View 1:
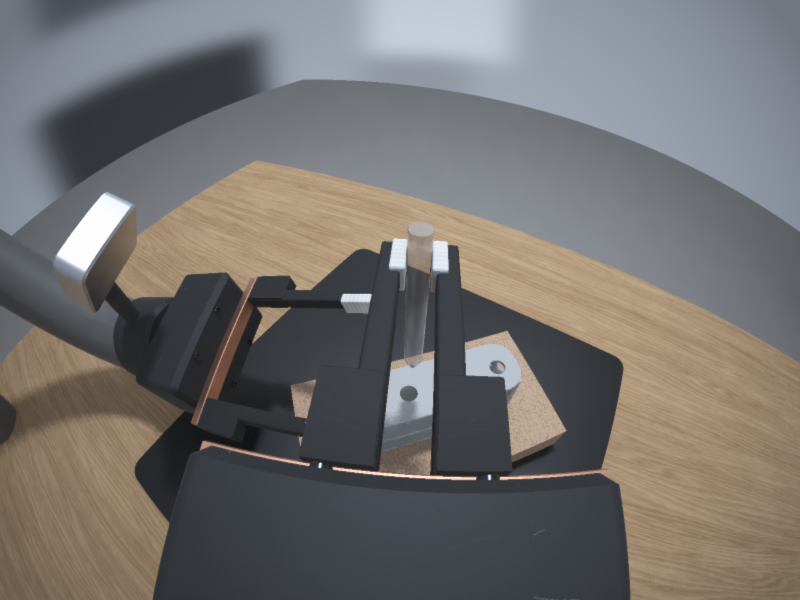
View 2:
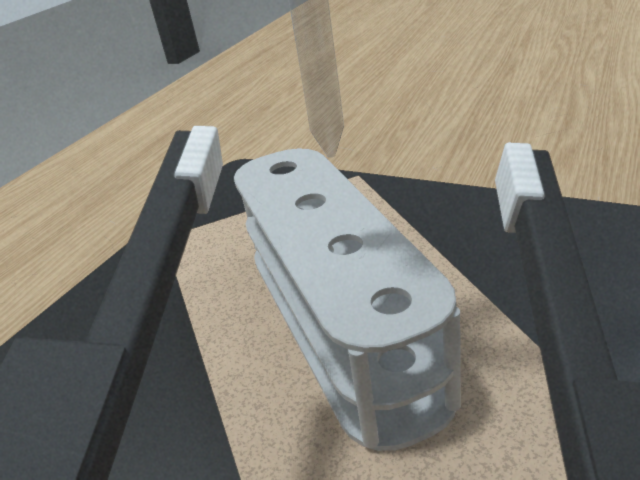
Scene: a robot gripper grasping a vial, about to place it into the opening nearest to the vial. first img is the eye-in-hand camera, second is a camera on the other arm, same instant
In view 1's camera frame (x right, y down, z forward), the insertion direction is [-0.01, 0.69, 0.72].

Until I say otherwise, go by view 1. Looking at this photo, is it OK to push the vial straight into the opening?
No. Move the vial 1.1 mm to the left. Then slide it straight in.
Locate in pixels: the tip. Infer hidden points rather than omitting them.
[412, 366]
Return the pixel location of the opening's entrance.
[408, 393]
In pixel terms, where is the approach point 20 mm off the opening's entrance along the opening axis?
[409, 377]
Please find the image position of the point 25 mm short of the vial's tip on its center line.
[414, 340]
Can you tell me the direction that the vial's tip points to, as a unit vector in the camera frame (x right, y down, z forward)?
[-0.01, 0.69, 0.72]
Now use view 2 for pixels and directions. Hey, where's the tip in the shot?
[331, 155]
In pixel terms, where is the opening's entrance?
[345, 244]
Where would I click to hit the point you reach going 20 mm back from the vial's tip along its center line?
[322, 92]
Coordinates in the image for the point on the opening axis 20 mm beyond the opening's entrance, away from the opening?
[337, 192]
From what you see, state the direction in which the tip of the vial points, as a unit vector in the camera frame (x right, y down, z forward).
[0.14, 0.82, 0.56]
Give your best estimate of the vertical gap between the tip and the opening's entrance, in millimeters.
32.5
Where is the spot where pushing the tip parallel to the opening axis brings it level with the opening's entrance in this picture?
[343, 242]
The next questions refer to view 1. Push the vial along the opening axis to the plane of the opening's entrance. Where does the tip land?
[410, 392]
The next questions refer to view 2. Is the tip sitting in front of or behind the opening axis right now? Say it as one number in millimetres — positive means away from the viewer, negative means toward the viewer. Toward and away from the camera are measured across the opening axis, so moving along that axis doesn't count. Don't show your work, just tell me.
1.2
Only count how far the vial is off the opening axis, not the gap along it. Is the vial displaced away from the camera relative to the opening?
Yes
